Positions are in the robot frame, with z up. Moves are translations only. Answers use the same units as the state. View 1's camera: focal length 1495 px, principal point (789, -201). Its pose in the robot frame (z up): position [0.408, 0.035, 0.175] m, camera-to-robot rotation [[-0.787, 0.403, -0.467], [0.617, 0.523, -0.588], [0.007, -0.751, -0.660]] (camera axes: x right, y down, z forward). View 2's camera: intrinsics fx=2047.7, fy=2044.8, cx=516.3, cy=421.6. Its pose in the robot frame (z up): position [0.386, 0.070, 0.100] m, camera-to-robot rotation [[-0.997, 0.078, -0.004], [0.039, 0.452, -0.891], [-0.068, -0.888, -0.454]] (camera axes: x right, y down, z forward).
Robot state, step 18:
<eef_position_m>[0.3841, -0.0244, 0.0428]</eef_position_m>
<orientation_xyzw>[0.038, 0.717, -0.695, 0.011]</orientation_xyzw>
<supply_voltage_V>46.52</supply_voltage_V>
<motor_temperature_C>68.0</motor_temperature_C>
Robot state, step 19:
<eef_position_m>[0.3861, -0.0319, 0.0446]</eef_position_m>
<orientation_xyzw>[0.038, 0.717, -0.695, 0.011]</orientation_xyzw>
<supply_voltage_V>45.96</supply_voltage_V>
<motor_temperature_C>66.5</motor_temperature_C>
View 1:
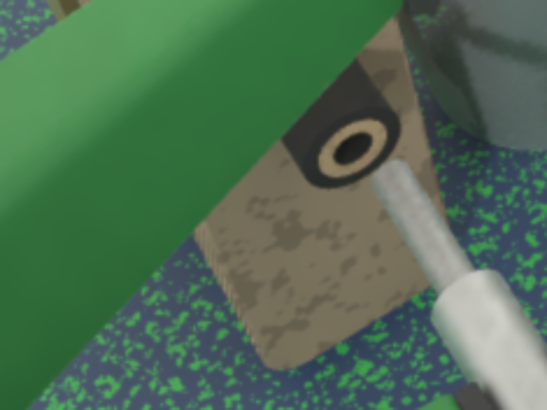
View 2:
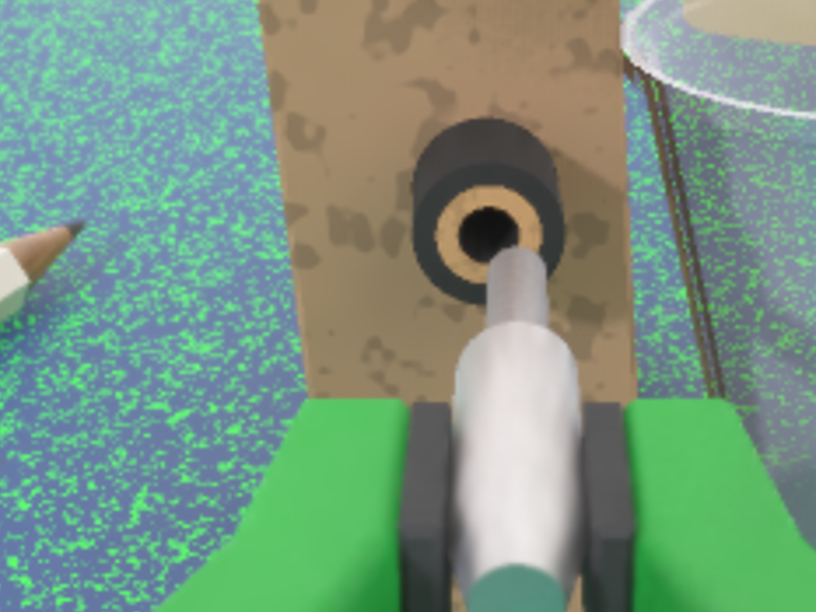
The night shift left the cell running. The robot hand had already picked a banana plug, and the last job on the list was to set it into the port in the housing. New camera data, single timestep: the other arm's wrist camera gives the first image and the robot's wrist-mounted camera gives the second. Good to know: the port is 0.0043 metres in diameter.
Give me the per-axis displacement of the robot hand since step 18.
[0.0020, -0.0075, 0.0018]

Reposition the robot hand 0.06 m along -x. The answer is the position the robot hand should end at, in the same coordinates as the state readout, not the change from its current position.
[0.3261, -0.0319, 0.0446]
